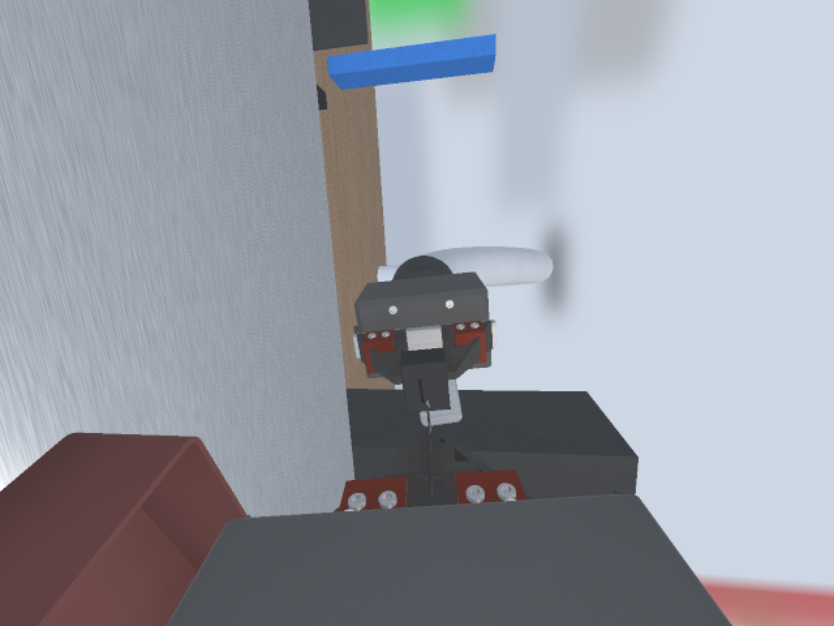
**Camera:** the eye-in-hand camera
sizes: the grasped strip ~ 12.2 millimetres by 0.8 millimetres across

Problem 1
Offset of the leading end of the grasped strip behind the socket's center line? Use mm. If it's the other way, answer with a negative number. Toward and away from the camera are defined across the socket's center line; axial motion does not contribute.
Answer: -0.4
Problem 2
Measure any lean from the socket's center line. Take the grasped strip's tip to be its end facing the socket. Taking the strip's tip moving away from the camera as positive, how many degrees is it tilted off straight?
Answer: 8°
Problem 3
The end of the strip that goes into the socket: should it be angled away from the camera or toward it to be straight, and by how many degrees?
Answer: Toward the camera, 8°
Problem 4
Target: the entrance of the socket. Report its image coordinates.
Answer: (421, 391)
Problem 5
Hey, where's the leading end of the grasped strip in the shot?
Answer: (428, 414)
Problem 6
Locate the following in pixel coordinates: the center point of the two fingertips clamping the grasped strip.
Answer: (429, 437)
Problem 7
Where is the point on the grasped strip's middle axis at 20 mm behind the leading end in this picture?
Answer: (429, 442)
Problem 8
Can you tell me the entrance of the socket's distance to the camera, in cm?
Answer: 16.3 cm
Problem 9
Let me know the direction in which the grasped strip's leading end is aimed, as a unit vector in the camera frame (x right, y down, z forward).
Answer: [0.02, -0.19, 0.98]
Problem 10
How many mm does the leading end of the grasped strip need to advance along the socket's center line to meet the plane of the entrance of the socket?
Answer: 18.3 mm
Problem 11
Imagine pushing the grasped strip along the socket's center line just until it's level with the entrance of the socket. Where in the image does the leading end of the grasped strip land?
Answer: (428, 390)
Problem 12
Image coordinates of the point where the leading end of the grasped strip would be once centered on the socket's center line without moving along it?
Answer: (421, 415)
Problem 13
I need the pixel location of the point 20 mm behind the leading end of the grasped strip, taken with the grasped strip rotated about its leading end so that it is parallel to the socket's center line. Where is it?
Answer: (429, 448)
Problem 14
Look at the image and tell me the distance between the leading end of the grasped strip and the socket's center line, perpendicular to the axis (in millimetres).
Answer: 3.2
